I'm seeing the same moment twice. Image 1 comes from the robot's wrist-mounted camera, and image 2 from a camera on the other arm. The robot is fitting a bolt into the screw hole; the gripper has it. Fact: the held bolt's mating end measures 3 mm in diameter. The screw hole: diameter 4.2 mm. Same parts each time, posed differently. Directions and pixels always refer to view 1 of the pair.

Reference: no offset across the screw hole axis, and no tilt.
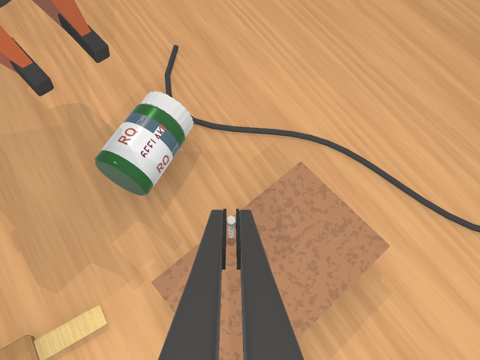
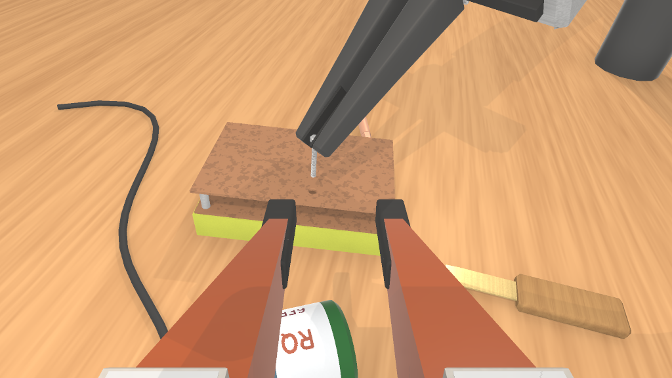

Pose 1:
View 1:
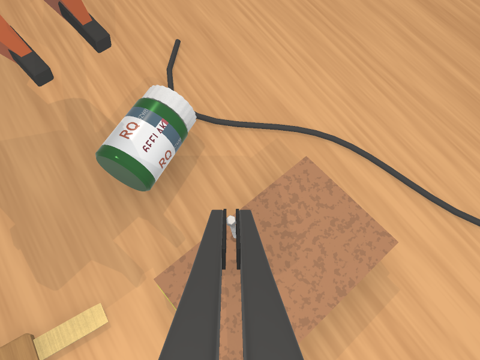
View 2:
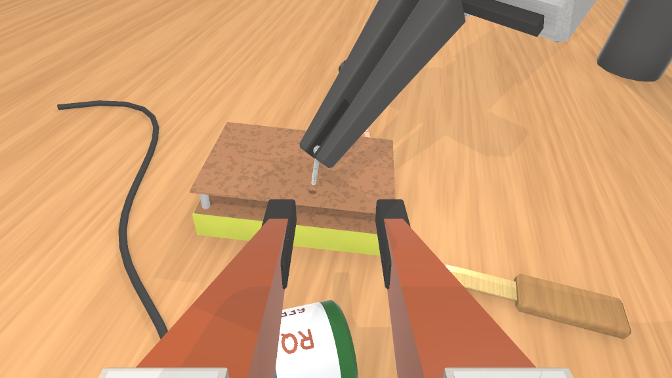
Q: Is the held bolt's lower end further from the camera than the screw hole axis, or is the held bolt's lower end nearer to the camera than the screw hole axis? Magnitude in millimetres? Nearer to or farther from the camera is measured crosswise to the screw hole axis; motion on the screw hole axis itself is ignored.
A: nearer, 0.6 mm
